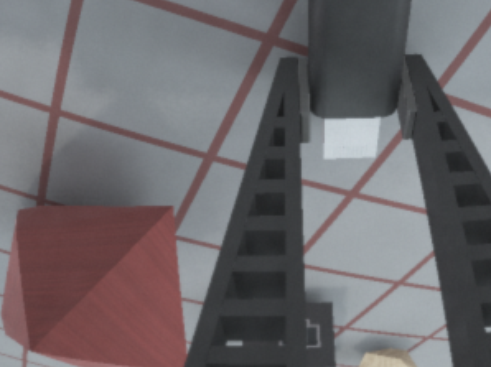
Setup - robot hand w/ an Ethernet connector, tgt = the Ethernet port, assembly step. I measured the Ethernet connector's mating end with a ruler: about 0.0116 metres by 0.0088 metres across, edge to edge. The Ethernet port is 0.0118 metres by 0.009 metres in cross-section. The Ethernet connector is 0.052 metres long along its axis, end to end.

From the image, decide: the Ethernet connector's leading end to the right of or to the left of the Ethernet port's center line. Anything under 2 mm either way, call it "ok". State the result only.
Right
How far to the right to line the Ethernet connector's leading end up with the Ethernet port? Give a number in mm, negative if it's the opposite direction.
-10.9
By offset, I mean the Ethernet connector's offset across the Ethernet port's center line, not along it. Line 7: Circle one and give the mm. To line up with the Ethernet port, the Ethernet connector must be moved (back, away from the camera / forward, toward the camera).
Forward, toward the camera, 10.5 mm
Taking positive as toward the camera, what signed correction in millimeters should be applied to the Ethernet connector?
+10.5 mm
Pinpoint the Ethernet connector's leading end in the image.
x=348, y=147
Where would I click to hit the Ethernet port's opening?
x=299, y=336
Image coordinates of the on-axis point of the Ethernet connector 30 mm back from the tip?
x=356, y=41
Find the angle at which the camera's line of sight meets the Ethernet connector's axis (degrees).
43 deg
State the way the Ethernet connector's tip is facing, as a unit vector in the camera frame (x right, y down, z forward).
[0.03, 0.78, 0.63]
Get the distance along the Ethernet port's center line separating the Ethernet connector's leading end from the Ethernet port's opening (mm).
84.1 mm
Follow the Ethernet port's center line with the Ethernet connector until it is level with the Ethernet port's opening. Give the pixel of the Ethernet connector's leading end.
x=333, y=310
